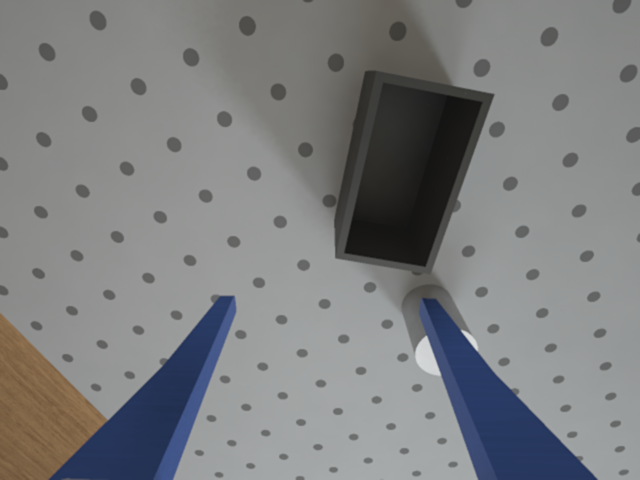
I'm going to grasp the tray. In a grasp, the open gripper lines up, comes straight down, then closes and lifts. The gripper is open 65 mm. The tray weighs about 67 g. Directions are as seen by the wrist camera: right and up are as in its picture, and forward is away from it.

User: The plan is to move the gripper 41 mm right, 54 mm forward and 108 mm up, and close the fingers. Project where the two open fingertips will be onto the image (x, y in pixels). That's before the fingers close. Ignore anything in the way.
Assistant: (341, 70) and (471, 70)

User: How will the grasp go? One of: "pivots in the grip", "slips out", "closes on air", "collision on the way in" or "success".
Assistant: slips out
